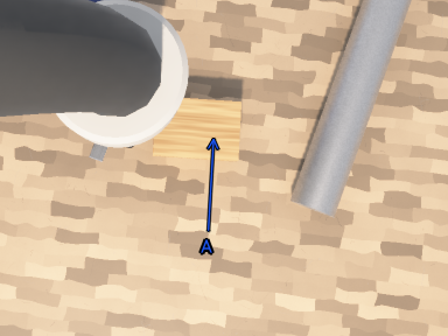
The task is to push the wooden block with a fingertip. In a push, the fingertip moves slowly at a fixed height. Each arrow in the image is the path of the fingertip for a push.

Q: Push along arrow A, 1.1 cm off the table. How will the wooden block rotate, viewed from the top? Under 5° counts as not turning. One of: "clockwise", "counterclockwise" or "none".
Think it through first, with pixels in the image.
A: The push goes from (208, 230) to (213, 139).
In the image, it goes mostly up.
The center of mass is at (196, 129).
The push's line passes right of the center of mass.
Pushing up, right of the center of mass, turns it counterclockwise.
Answer: counterclockwise
